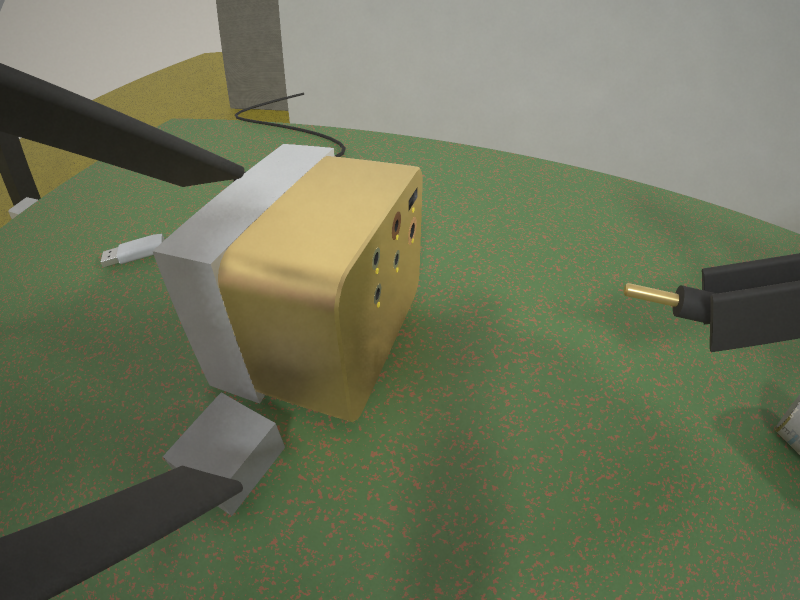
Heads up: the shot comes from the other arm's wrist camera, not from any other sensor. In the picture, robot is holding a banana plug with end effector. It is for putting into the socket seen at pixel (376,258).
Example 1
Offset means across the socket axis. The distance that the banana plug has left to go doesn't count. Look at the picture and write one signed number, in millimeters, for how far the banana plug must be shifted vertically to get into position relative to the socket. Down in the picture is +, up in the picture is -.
+6.2 mm
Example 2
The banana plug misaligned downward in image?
No
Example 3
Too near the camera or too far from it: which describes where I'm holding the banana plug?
Too near the camera.
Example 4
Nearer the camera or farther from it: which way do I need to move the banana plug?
Farther from it.
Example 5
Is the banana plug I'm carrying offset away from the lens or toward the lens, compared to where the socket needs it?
It's offset toward the lens.
